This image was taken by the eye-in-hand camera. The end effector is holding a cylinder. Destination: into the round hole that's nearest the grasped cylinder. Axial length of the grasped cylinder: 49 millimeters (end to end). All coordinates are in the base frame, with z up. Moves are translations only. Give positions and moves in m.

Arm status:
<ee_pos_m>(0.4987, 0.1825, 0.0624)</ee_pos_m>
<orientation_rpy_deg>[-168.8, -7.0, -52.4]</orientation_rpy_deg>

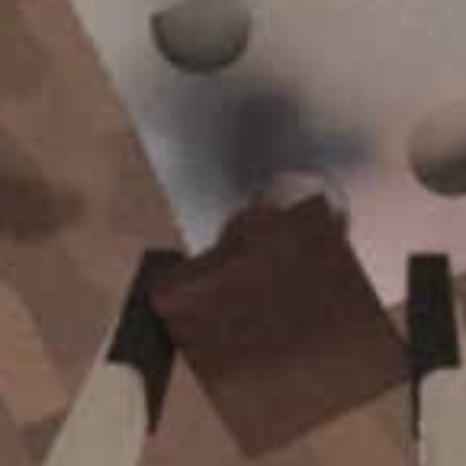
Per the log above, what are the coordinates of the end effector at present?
(0.4987, 0.1825, 0.0624)
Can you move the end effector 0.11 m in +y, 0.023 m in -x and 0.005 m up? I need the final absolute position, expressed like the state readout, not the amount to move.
(0.4757, 0.2925, 0.0674)
